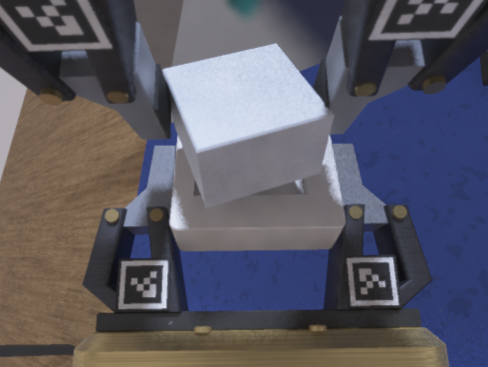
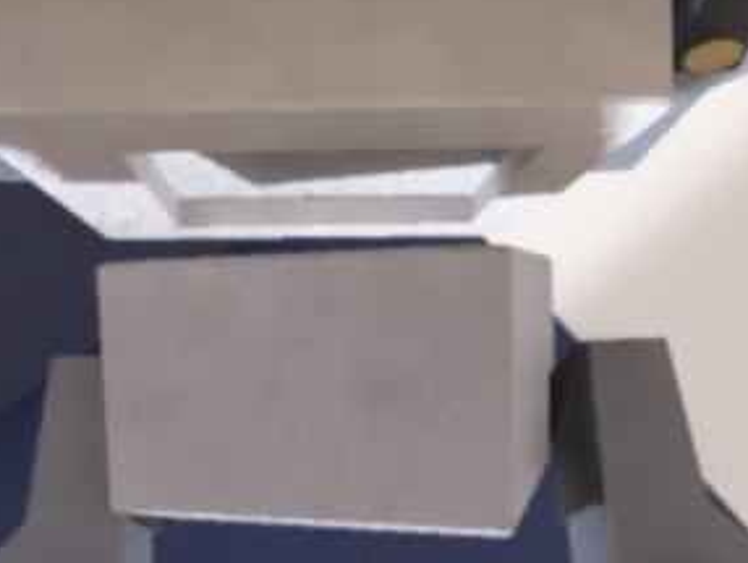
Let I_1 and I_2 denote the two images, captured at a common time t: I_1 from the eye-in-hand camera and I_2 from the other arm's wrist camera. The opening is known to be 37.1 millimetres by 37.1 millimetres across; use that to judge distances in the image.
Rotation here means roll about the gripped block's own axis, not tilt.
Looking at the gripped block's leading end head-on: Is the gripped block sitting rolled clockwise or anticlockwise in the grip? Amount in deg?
clockwise, 19.3 degrees
